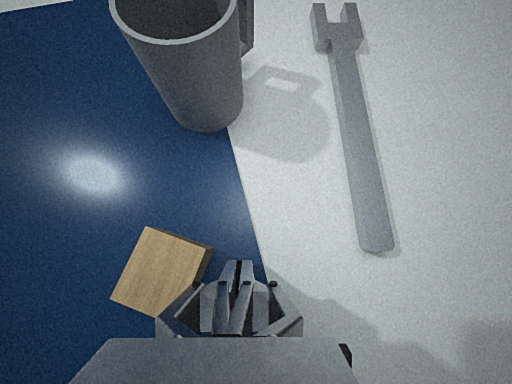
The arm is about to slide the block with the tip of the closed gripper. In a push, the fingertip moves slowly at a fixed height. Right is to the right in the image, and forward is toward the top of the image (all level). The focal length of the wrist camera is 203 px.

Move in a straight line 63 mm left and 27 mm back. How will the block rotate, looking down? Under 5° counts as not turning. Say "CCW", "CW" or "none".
CW
